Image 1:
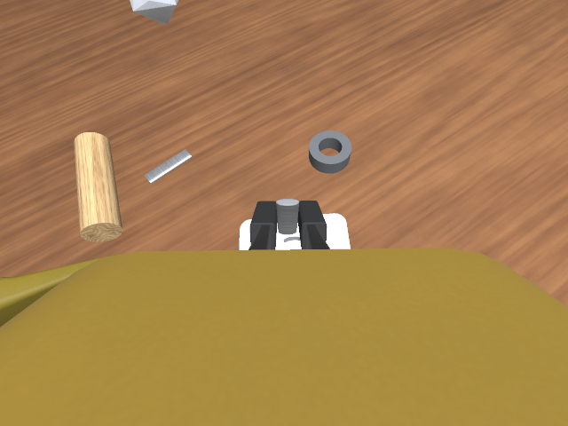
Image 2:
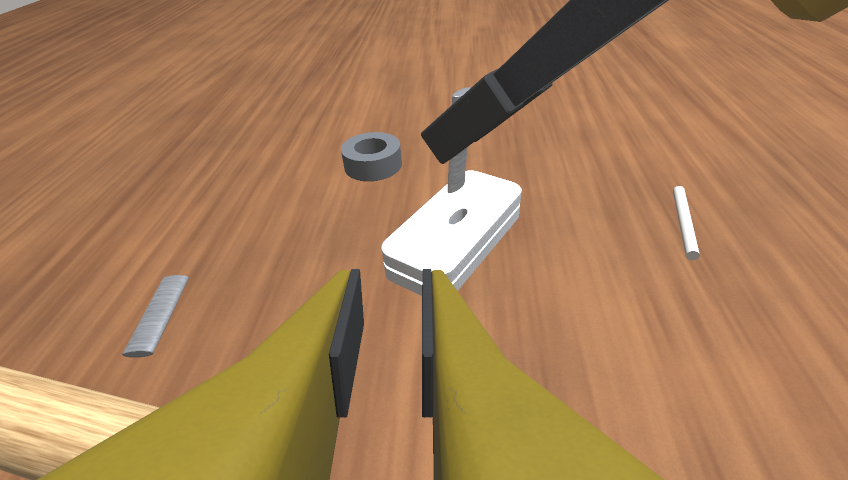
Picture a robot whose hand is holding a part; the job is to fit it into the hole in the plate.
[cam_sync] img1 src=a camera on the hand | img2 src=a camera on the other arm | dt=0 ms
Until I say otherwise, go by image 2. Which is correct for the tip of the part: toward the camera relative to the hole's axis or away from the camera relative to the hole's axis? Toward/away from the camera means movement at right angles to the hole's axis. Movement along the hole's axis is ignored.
toward
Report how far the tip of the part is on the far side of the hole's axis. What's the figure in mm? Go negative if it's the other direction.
-3
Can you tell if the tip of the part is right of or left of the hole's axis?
left
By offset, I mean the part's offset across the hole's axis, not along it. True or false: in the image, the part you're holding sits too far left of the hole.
True
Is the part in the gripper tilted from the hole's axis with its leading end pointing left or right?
left
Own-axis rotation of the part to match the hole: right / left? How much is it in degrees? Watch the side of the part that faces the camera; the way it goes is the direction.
right, 2°
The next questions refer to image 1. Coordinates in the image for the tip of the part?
(287, 231)
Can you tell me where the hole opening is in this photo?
(293, 240)
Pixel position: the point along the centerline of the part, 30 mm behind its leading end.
(287, 209)
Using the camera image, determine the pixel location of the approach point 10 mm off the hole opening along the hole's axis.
(292, 234)
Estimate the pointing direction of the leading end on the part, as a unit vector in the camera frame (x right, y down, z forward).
[0.00, 0.43, 0.90]
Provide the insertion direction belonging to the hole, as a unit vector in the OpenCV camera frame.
[0.06, 0.46, 0.89]
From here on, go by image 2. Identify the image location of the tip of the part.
(456, 187)
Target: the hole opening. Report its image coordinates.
(458, 216)
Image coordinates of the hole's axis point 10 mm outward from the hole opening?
(457, 197)
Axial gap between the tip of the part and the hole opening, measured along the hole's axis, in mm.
17 mm
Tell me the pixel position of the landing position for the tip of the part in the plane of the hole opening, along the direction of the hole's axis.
(456, 220)
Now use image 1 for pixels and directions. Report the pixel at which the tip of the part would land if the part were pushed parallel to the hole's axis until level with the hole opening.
(289, 241)
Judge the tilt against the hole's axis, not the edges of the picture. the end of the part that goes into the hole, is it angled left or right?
left
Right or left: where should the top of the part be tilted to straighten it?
left
